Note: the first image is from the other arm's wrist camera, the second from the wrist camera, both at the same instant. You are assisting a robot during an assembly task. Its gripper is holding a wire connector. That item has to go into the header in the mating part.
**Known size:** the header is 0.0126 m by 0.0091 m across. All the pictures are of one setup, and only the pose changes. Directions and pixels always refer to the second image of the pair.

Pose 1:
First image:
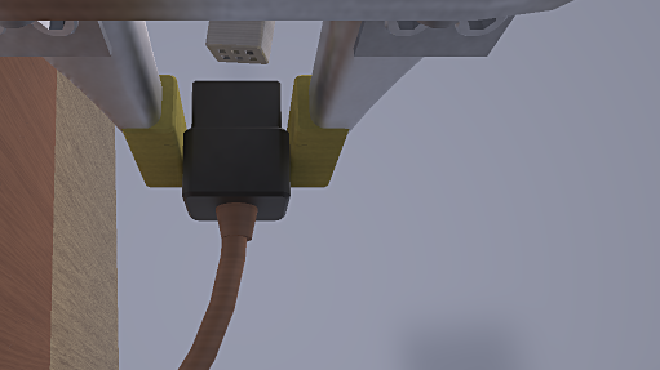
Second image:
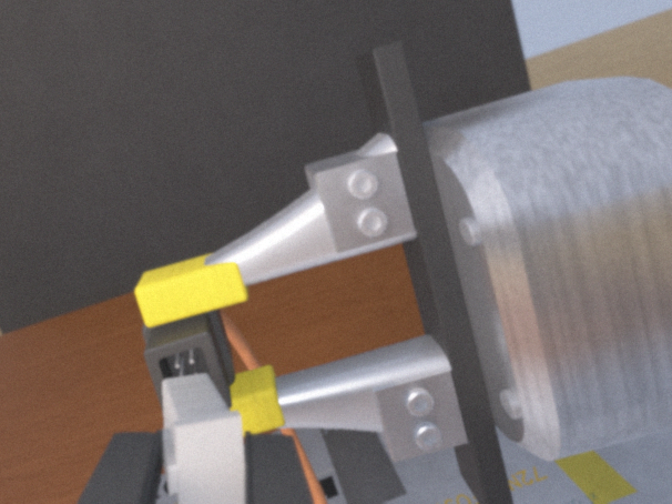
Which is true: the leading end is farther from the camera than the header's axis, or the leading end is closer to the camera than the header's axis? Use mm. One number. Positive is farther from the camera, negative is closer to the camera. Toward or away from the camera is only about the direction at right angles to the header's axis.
-0.1

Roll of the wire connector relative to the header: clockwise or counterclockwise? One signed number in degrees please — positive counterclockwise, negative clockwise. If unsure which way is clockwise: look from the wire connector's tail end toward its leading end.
-14

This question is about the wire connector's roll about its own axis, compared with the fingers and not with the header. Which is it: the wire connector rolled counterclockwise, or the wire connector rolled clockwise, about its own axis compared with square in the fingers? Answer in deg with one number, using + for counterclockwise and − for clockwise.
5

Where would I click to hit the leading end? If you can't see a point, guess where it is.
(187, 410)

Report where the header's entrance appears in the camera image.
(188, 381)

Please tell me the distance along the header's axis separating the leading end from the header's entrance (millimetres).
9.8 mm

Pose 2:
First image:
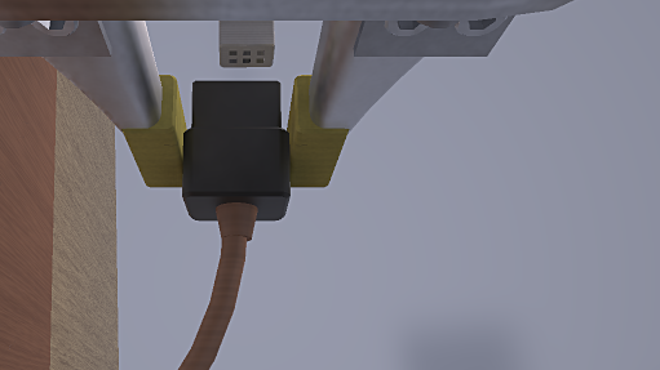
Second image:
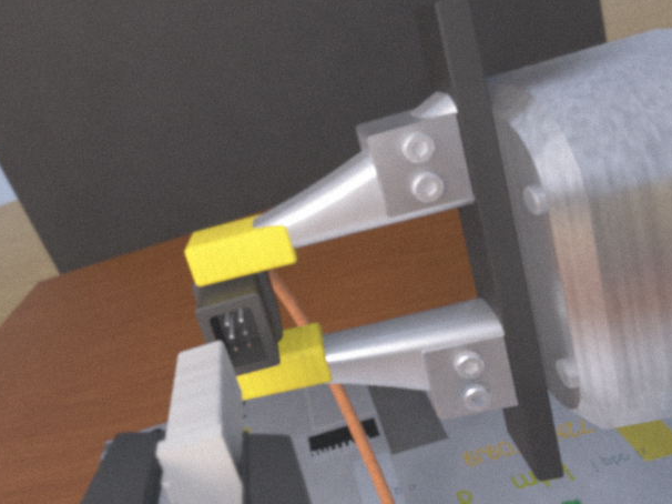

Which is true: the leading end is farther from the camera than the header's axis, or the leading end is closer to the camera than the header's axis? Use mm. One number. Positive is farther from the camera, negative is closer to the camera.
-0.4

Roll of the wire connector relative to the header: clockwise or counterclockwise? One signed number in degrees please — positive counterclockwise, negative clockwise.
1

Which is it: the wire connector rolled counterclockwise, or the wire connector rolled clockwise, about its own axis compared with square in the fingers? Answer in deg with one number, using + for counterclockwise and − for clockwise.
19

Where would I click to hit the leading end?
(210, 373)

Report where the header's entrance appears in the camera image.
(238, 338)

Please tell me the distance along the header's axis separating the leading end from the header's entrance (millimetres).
12.5 mm

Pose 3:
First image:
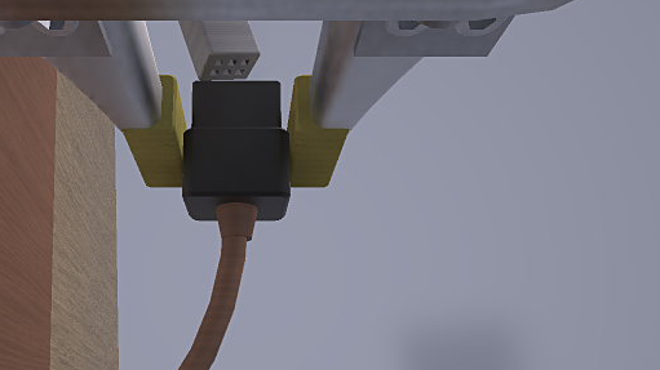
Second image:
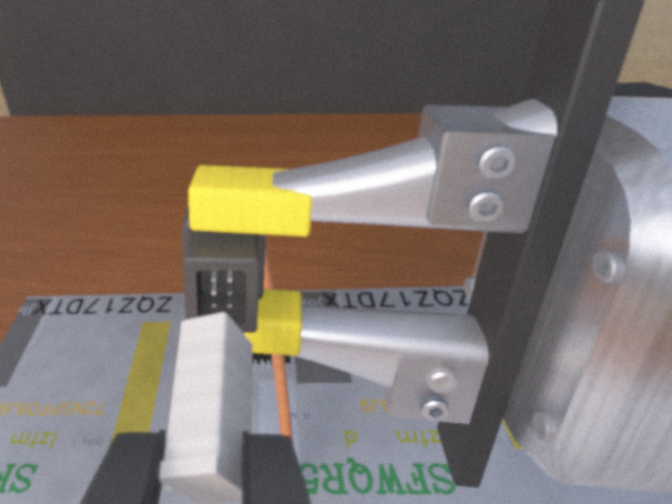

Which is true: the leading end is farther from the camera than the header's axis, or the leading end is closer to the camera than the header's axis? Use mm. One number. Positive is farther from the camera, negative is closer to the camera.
1.5

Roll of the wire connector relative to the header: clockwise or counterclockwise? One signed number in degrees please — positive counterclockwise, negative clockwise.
24

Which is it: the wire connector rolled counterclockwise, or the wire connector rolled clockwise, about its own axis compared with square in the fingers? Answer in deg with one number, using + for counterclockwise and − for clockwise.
24

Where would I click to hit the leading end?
(218, 332)

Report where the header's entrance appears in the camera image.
(221, 298)

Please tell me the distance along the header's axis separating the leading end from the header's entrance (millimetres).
7.1 mm
